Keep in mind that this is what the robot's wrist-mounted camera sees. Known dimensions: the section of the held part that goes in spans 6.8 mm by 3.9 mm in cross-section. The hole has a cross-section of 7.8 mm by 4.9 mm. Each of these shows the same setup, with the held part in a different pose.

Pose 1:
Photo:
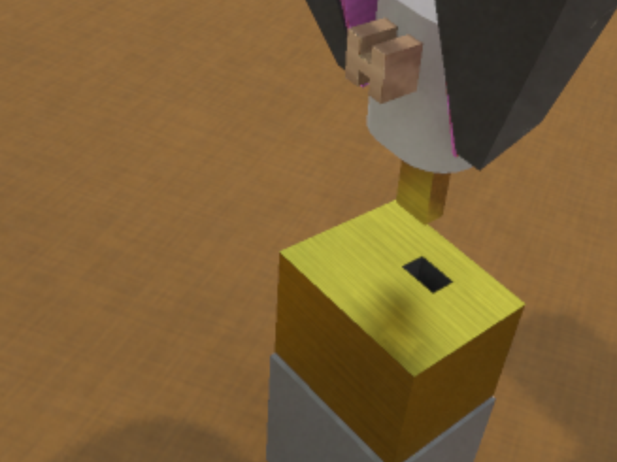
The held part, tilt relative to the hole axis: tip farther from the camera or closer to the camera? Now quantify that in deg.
2 degrees farther
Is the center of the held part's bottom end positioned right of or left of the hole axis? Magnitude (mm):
3 mm left
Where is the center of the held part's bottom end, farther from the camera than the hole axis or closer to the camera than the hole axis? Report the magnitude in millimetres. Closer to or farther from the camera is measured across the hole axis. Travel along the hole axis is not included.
3 mm farther
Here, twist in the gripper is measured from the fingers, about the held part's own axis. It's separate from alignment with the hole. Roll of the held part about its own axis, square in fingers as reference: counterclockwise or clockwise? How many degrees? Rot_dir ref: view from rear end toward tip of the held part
0 degrees
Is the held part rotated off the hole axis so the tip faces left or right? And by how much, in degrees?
2 degrees right
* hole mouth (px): (427, 274)

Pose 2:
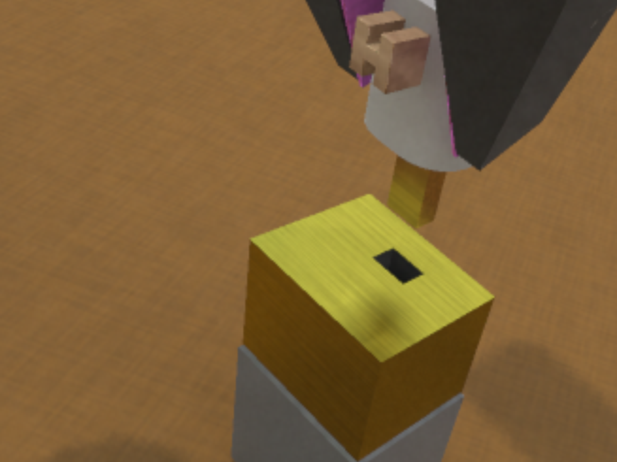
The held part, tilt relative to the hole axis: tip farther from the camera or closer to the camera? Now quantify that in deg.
0 degrees
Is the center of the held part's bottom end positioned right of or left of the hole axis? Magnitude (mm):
0 mm
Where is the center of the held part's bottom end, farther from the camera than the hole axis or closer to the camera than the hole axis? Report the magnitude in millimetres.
0 mm
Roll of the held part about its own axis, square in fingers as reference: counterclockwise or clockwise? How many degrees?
0 degrees
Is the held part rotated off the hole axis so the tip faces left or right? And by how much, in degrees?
0 degrees
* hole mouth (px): (398, 265)

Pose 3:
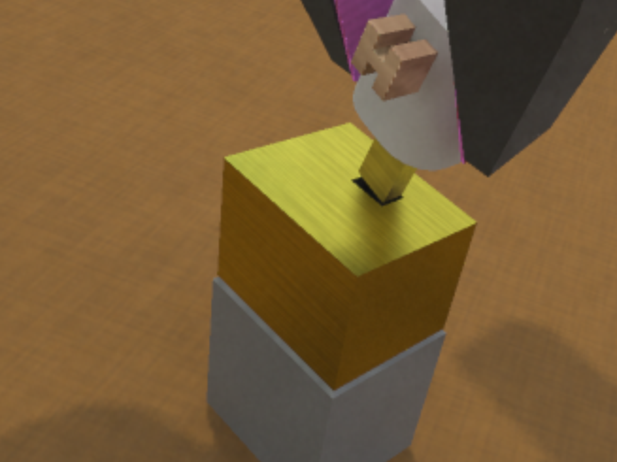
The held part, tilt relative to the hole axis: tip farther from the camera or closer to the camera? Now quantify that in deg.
11 degrees farther
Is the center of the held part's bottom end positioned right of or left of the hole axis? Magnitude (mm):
0 mm
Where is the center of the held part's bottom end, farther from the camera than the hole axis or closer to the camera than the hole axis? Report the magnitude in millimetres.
0 mm
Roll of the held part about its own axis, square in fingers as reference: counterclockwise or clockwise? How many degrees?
0 degrees
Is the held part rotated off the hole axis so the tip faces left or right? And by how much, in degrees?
11 degrees left
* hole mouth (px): (377, 189)

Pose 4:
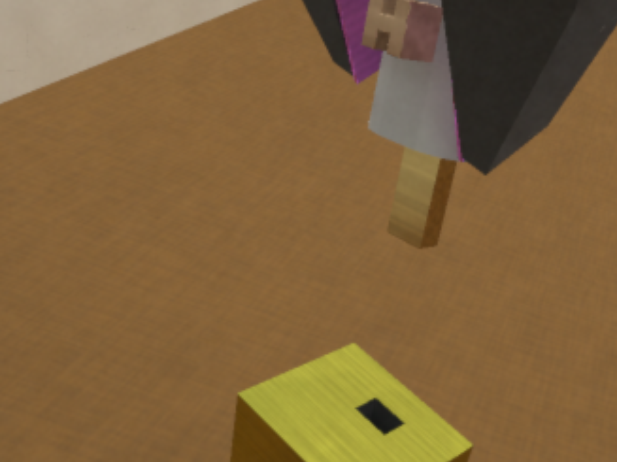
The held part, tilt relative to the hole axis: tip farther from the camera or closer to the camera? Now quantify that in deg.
12 degrees closer
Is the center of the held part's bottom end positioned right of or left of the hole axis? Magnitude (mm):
2 mm left
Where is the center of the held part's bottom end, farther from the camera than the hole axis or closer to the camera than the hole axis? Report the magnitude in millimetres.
0 mm
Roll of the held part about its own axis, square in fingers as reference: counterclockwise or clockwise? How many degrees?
2 degrees clockwise
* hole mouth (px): (379, 415)

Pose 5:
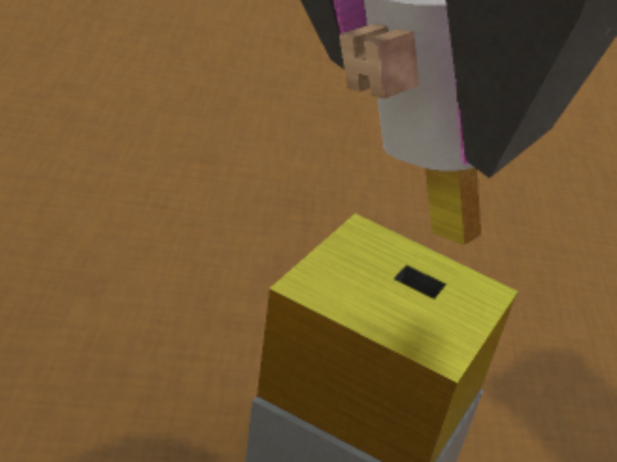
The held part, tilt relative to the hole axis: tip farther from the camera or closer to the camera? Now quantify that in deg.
5 degrees closer
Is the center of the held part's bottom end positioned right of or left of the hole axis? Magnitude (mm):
4 mm right
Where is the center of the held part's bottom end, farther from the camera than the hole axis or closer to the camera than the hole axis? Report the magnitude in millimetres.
1 mm closer
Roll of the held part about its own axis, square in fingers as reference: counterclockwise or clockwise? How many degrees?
2 degrees counterclockwise
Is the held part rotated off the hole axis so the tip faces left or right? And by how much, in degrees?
18 degrees right
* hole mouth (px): (420, 281)

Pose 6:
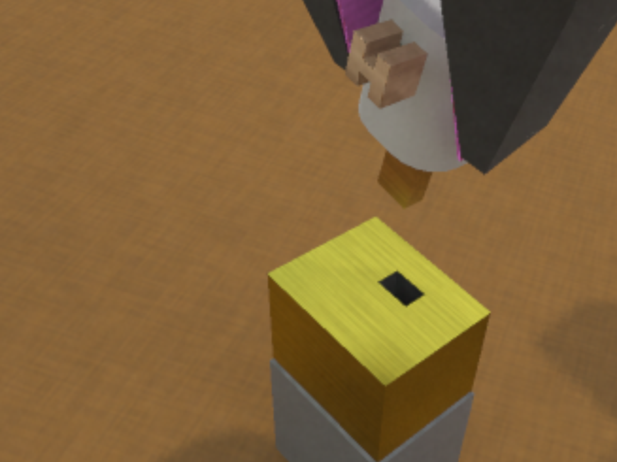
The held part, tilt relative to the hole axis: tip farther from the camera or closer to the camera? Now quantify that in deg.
6 degrees farther
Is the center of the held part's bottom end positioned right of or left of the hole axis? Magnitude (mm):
2 mm left
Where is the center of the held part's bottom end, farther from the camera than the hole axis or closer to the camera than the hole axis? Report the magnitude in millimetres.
0 mm
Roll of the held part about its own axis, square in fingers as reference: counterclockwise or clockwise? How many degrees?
0 degrees
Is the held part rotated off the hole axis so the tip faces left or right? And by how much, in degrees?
9 degrees left
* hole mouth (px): (401, 288)

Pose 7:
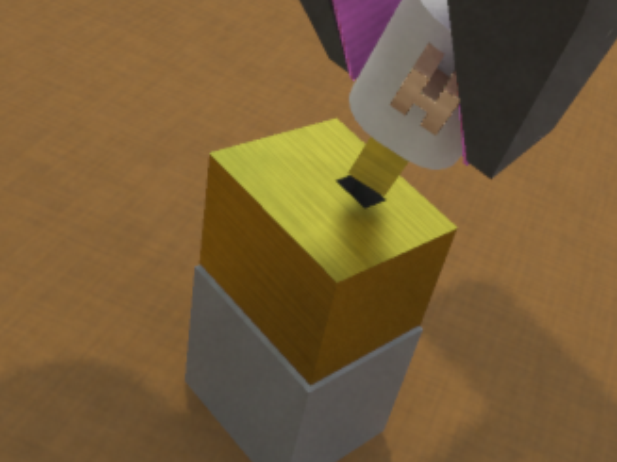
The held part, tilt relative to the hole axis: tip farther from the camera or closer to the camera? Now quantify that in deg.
9 degrees farther
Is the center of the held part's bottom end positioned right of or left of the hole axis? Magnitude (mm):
1 mm right
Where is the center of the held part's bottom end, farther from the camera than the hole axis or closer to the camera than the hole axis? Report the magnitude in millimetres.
1 mm closer
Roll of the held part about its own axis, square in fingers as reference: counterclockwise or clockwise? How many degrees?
31 degrees counterclockwise
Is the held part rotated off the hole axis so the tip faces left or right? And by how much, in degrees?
13 degrees left
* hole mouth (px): (360, 190)
